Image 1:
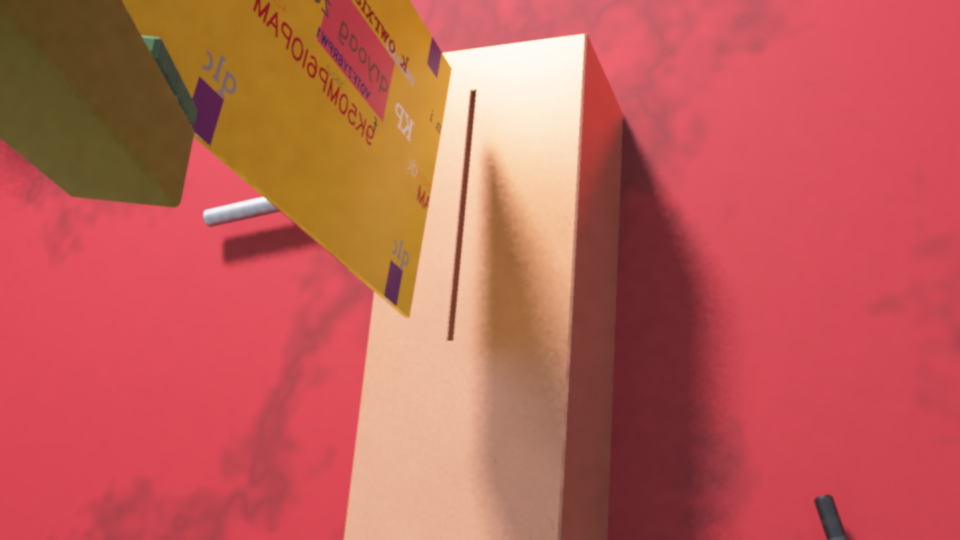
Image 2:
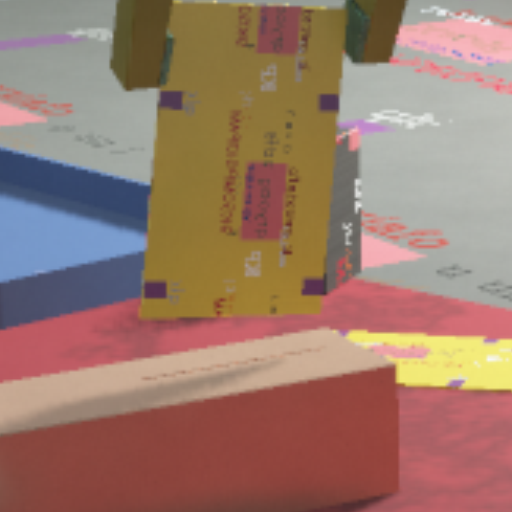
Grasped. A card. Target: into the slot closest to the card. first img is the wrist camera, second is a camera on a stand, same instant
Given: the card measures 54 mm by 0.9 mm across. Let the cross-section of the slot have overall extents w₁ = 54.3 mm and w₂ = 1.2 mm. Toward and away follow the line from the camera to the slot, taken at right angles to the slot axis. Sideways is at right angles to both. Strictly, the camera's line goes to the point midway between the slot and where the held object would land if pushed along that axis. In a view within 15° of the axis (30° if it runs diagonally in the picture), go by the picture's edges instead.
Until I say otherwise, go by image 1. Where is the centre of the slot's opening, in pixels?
(462, 209)
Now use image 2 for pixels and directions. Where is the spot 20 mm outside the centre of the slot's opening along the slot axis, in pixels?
(233, 292)
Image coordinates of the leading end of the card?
(231, 316)
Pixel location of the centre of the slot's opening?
(234, 363)
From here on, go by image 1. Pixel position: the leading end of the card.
(430, 185)
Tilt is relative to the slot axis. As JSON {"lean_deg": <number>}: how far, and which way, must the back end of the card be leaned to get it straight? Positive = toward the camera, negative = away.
{"lean_deg": 5.2}
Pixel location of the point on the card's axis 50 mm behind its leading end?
(286, 8)
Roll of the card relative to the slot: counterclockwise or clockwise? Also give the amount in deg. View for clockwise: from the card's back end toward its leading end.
0.0°
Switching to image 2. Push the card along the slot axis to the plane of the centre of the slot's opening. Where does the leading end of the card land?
(233, 362)
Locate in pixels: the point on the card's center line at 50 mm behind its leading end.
(247, 135)
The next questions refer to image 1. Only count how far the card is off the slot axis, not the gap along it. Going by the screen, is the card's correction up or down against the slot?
The correction is up on the screen.
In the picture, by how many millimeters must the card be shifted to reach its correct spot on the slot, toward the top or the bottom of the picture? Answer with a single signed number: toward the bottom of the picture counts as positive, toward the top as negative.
-1 mm
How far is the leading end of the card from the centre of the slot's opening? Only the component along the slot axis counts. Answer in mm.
13 mm
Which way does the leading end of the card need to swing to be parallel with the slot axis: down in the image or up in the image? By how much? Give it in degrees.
Up, 5.0°
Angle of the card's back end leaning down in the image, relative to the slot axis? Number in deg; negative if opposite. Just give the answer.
-5.0
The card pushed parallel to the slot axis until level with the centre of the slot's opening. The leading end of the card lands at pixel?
(456, 210)
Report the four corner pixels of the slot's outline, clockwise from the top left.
(470, 95), (475, 94), (453, 335), (447, 335)
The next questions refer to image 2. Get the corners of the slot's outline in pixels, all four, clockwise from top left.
(145, 378), (319, 347), (321, 349), (147, 379)
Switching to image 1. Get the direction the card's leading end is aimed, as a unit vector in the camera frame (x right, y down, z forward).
[0.35, 0.41, 0.84]
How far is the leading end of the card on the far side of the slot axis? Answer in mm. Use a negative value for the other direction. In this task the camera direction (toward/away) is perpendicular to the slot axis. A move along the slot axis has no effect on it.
1
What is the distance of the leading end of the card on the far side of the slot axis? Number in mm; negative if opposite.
1
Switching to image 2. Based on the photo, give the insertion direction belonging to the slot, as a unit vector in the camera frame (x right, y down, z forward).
[0.01, 0.99, 0.12]
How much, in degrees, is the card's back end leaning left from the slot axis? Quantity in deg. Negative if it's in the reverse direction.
-6.3
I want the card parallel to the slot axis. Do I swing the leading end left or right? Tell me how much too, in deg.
Right, 6.3°
